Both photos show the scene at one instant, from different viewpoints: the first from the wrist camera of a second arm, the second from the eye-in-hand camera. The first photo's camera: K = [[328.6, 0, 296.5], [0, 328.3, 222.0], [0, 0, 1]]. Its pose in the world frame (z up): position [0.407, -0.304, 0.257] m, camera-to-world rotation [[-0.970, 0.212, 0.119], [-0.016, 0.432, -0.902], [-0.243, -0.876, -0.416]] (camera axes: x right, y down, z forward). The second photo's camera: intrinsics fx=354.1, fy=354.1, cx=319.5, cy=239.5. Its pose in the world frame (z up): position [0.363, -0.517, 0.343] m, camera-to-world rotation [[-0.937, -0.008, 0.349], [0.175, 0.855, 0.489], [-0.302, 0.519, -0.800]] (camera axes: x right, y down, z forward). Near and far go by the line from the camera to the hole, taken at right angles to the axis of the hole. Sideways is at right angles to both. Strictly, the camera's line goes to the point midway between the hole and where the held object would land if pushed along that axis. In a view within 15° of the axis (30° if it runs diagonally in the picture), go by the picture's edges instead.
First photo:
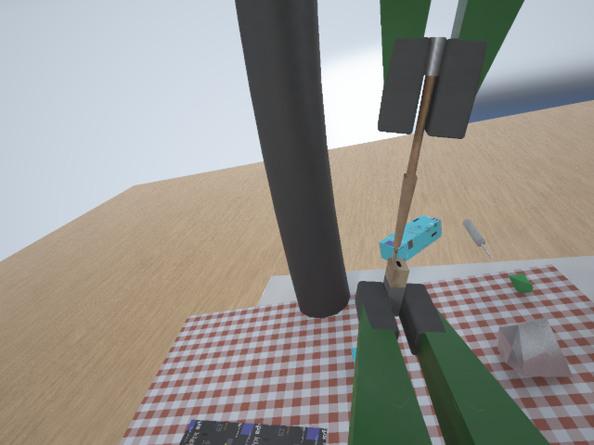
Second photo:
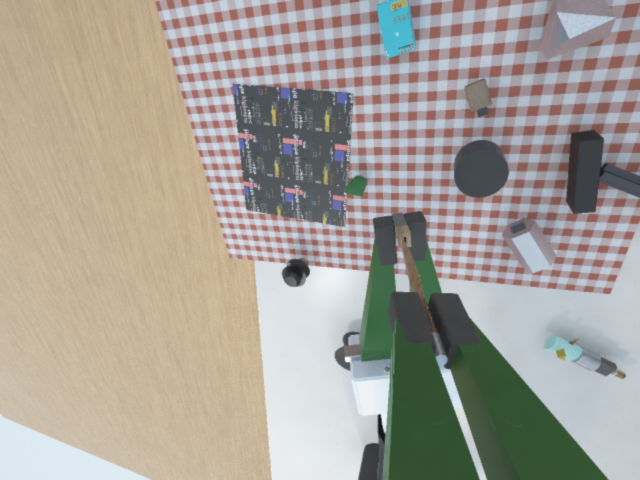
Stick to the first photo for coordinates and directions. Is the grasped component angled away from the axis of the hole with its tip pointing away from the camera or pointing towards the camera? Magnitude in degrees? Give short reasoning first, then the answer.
If it were straight, the grasped component would be seen about 59° from end-on
It's seen about 58° from end-on
Its back end leans 59 - 58 = 1° towards the camera, so its tip points away from the camera
=> 1° away
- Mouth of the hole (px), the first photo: (398, 263)
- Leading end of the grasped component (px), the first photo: (393, 260)
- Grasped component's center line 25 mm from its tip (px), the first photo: (404, 204)
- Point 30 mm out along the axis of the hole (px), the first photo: (414, 194)
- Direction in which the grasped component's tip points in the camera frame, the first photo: [-0.03, 0.89, 0.46]
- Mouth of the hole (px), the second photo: (405, 240)
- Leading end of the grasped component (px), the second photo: (401, 238)
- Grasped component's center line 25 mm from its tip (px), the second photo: (410, 266)
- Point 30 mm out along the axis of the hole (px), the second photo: (417, 274)
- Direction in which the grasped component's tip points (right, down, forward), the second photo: [0.03, -0.53, 0.85]
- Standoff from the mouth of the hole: 0.4 mm
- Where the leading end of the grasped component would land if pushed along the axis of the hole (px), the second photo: (401, 238)
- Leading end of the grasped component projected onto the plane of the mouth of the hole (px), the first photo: (393, 261)
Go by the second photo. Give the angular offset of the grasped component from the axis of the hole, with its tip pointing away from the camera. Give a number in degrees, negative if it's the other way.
0
